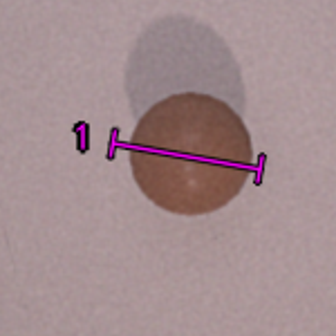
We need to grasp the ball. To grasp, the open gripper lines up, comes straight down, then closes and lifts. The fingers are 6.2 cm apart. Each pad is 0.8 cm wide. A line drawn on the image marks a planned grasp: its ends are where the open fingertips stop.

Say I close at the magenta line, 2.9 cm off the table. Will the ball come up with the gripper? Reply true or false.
true
